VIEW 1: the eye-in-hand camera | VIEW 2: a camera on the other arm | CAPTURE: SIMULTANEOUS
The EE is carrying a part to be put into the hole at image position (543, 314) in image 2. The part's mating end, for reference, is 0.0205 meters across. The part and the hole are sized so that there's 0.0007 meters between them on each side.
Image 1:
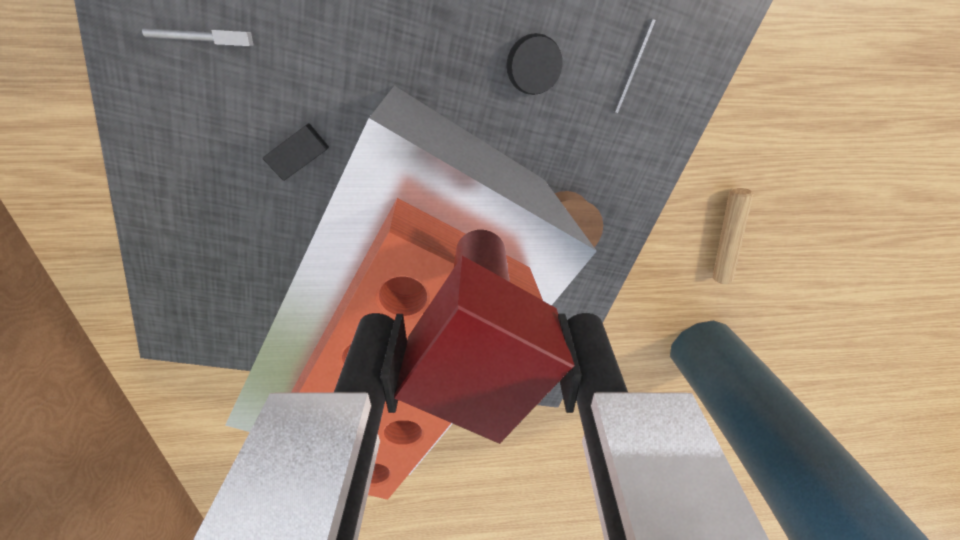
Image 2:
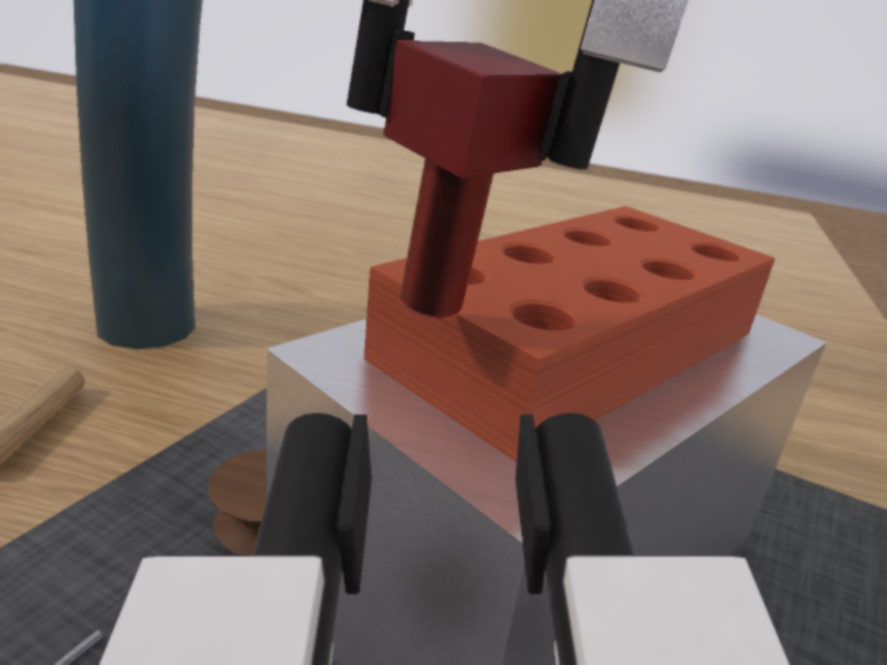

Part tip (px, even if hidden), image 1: [480, 250]
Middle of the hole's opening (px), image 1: [403, 298]
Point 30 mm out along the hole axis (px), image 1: [397, 341]
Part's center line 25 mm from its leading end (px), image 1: [480, 279]
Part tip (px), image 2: [430, 304]
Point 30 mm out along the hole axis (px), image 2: [559, 233]
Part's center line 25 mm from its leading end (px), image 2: [445, 234]
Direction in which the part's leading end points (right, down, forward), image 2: [-0.19, 0.83, 0.52]
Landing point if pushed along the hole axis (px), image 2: [427, 325]
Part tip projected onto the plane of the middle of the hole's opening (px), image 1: [478, 242]
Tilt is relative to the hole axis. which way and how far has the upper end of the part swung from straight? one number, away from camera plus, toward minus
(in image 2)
-4°
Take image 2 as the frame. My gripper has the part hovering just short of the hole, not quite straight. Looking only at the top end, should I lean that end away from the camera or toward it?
Away from the camera.
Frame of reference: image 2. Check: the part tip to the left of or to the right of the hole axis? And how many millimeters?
38 mm left
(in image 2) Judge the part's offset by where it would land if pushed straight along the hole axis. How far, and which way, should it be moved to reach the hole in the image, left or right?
38 mm right
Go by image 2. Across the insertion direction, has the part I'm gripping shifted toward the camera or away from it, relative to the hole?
It has shifted toward the camera.
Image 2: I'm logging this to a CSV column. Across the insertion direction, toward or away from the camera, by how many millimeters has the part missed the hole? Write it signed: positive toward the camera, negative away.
23
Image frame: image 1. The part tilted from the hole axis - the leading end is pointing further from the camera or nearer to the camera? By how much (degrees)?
3° further
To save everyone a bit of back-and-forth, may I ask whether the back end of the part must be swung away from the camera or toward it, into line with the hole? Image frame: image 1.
Away
